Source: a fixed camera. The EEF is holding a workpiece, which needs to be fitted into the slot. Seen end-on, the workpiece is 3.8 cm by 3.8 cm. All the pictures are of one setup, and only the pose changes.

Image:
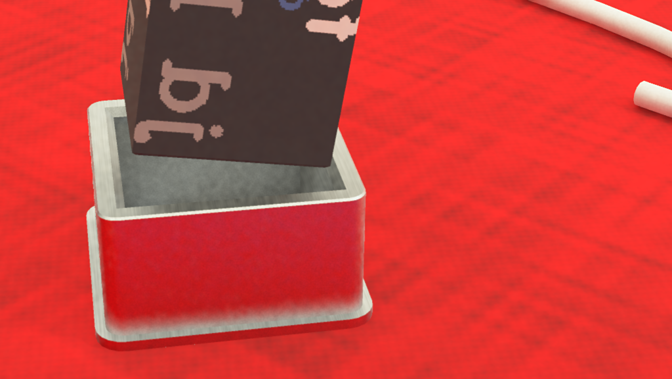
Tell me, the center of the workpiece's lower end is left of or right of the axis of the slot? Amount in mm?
Right, 0.4 mm
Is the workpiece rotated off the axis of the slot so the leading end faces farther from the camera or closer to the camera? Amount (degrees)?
Closer, 1 degree
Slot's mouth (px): [219, 146]
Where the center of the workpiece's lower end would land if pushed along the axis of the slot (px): [221, 152]
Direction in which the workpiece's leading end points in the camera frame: [-0.18, 0.87, 0.45]

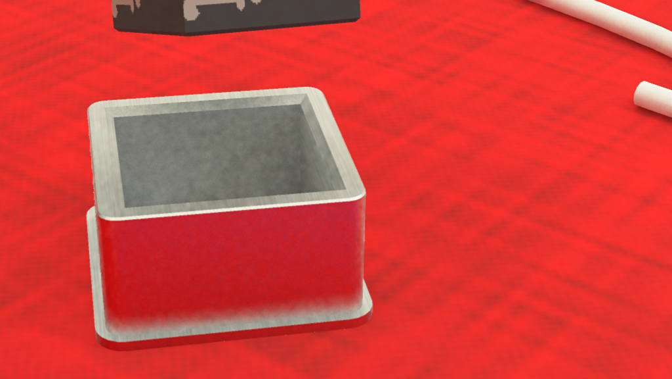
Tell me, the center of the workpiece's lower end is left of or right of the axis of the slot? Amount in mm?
Right, 3.7 mm
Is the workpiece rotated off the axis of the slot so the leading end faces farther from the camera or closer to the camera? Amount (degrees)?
Closer, 19 degrees
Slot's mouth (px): [219, 146]
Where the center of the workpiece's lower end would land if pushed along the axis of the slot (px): [236, 120]
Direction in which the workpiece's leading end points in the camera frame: [0.06, 0.98, 0.17]

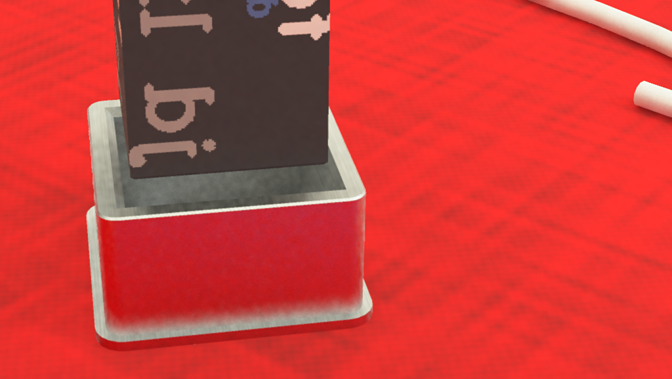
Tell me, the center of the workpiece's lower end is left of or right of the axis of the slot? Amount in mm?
0.0 mm
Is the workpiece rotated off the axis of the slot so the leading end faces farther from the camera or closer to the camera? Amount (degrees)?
0 degrees
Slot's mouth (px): [219, 146]
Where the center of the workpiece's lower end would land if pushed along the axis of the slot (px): [219, 146]
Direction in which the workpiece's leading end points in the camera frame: [-0.02, 0.87, 0.49]

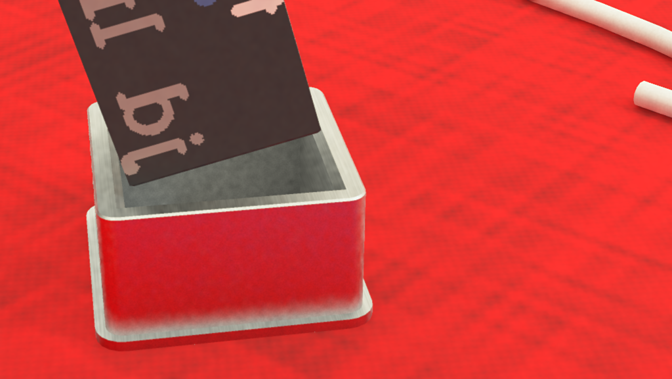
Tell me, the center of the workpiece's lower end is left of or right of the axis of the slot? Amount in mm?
Right, 0.3 mm
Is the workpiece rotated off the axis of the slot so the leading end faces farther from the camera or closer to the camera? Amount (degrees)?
Farther, 2 degrees
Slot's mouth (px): [219, 146]
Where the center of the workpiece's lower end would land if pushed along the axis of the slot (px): [220, 146]
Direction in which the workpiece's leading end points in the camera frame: [0.24, 0.82, 0.52]

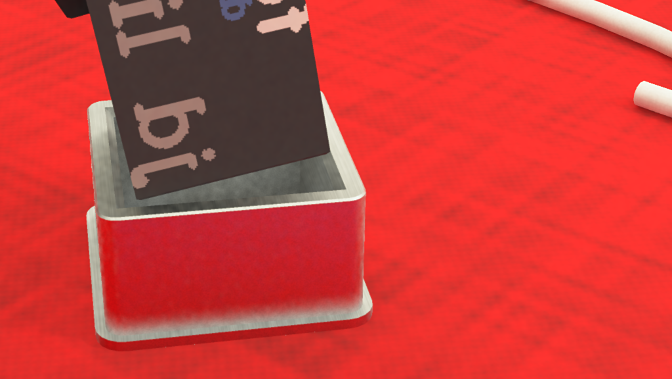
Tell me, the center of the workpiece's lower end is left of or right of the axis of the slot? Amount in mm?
Left, 0.1 mm
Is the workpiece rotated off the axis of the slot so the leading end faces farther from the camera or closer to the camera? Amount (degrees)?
Farther, 1 degree
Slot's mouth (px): [219, 146]
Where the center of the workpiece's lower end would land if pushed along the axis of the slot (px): [219, 151]
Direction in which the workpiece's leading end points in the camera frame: [0.14, 0.85, 0.50]

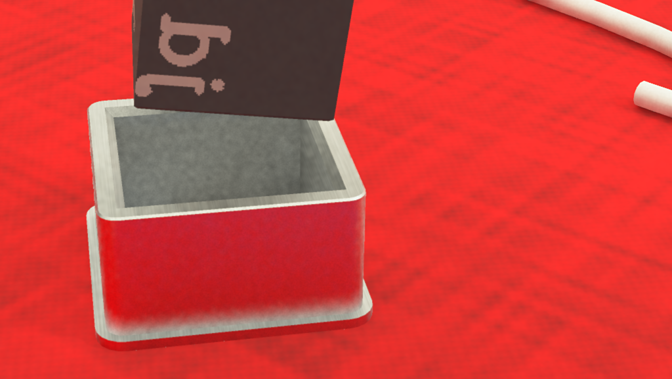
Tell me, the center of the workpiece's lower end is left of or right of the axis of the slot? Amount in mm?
Right, 2.1 mm
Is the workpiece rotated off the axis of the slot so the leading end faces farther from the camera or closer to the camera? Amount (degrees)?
Farther, 2 degrees
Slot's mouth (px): [219, 146]
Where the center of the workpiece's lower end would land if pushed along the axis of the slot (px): [229, 141]
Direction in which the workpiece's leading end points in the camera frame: [-0.15, 0.85, 0.50]
